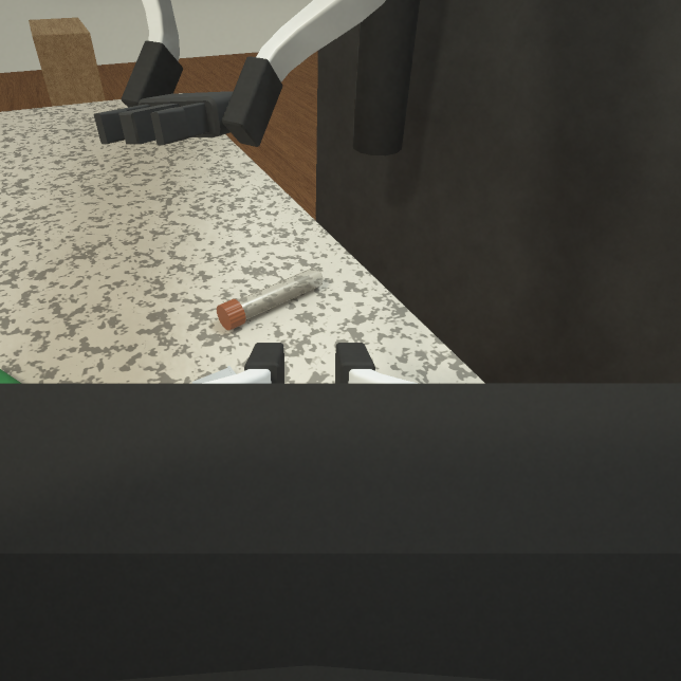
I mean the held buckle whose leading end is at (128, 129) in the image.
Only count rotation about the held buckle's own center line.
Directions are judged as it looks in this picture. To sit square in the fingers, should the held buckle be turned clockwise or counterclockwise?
Clockwise
